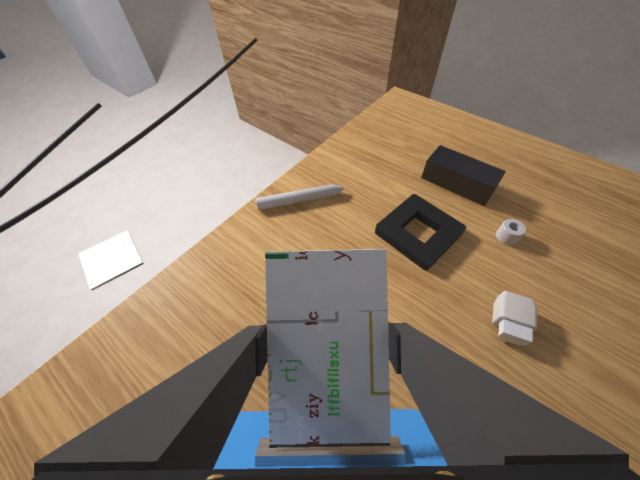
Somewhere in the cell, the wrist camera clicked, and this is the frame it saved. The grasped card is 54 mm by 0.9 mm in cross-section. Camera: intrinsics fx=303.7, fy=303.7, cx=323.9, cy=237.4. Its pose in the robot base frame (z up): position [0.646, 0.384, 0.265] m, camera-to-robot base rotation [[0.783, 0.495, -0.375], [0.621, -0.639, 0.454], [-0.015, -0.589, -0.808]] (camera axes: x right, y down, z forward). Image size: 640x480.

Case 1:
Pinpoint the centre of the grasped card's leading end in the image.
(330, 443)

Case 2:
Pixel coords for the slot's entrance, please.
(329, 445)

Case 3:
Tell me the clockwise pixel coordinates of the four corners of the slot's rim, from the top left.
(270, 444), (389, 442), (390, 445), (269, 447)

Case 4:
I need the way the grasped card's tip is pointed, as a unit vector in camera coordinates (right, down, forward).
[0.02, 1.00, 0.00]

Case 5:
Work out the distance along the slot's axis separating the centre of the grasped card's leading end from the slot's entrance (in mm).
3

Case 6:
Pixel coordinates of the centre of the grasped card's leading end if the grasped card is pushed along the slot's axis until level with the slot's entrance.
(330, 449)

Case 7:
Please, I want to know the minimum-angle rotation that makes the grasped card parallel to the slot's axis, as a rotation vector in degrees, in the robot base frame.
[0, 0, 0]

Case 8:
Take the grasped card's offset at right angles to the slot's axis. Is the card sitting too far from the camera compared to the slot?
No

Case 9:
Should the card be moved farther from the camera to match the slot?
Yes

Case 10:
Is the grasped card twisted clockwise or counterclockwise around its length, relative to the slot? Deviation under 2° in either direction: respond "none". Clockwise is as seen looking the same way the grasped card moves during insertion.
none

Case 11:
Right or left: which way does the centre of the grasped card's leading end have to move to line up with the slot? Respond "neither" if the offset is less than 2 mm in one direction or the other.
neither

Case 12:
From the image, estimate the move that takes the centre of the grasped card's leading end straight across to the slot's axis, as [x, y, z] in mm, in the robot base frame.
[-1.2, 1.2, -2.3]
